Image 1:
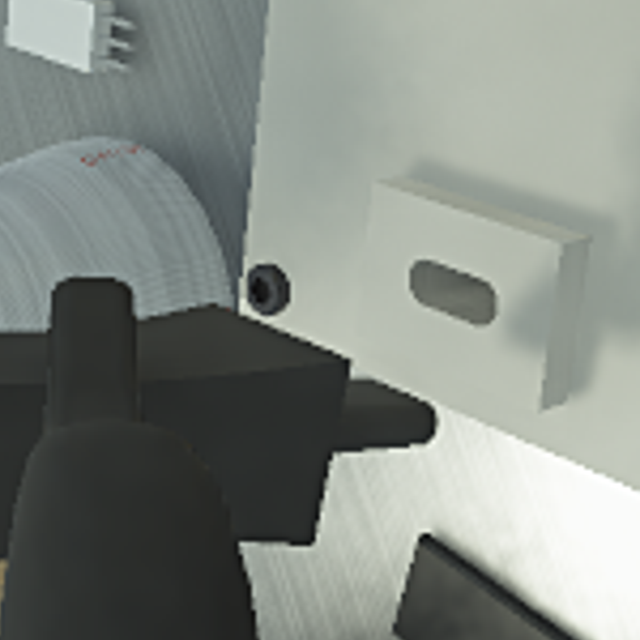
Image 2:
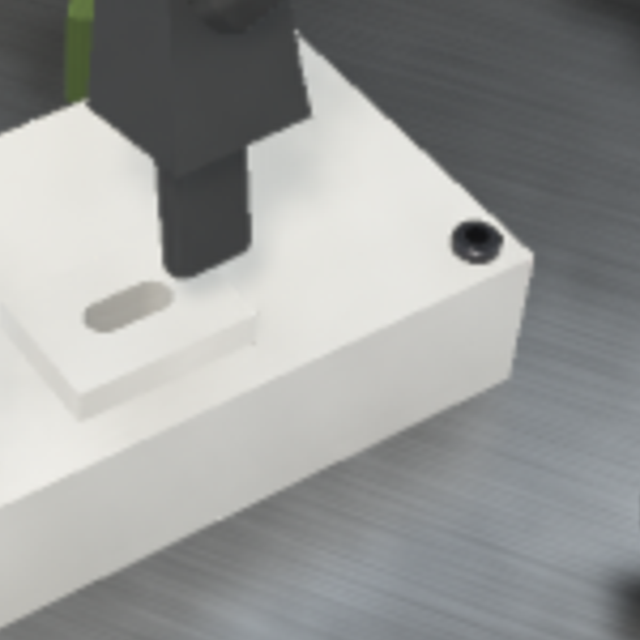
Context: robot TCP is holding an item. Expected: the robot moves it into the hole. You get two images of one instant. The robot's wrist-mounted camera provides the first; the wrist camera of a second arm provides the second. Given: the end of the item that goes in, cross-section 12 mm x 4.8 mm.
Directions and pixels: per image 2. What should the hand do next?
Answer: Swing the item's tail end 5.7° right and 7.4° closer to the camera, pivoting on its tip. Move the item 9.5 mm left and 4.8 mm farther from the camera. Then guide it straight in.

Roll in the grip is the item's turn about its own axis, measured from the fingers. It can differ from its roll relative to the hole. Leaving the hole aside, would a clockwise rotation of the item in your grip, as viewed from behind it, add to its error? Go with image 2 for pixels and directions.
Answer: No

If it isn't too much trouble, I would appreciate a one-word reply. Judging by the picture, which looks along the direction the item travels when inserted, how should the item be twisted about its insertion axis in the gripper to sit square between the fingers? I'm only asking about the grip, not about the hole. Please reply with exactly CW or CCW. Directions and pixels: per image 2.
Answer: CW
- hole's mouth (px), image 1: (452,292)
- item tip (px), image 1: (395,410)
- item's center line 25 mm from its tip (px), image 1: (232,422)
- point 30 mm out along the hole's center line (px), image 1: (265,338)
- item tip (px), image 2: (207,256)
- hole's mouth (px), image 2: (128,306)
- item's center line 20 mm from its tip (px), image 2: (198,117)
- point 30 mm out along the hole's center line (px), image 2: (133,127)
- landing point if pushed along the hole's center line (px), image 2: (202,337)
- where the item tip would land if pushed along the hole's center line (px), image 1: (478,385)

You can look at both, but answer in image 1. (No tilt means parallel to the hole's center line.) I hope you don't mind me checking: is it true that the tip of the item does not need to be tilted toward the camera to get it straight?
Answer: No

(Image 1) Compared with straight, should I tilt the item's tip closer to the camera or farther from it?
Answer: Closer to the camera.

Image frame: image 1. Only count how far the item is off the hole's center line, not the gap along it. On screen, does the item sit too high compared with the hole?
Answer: No

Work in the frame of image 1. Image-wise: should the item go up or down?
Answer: Up
